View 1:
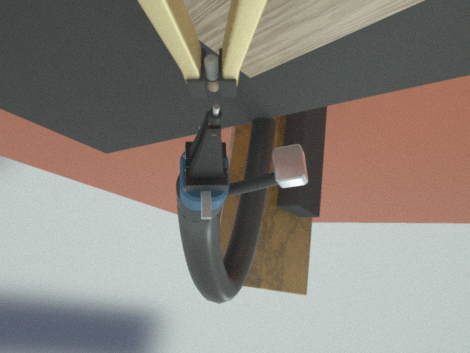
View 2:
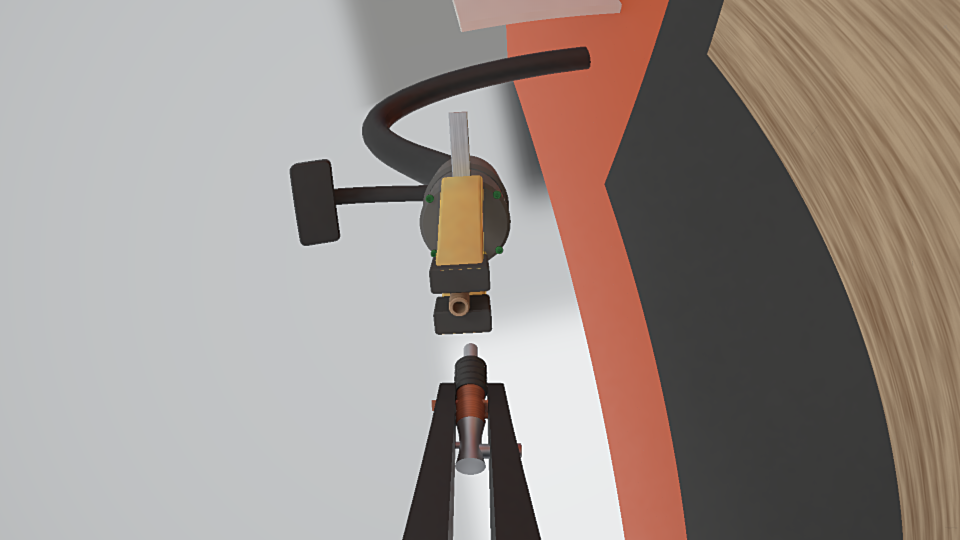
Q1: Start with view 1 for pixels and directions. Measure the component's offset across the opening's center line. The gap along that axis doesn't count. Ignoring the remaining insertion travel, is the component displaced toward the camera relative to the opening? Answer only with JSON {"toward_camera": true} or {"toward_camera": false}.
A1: {"toward_camera": false}

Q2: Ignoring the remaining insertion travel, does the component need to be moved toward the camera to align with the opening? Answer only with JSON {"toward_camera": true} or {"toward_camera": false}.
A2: {"toward_camera": true}

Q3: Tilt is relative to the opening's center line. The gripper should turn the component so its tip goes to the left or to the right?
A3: So the tip goes to the left.

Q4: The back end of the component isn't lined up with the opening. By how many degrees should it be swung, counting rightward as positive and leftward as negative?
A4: +8°

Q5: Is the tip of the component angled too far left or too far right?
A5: Too far right
